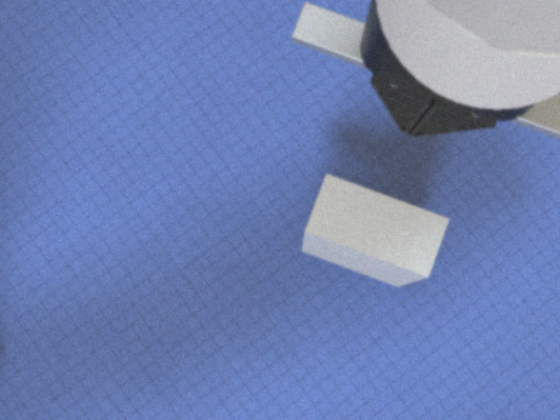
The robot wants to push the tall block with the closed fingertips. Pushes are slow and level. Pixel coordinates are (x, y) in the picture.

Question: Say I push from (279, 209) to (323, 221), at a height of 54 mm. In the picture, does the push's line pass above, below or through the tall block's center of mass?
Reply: Through it

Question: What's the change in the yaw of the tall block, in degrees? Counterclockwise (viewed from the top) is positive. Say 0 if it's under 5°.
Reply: 0
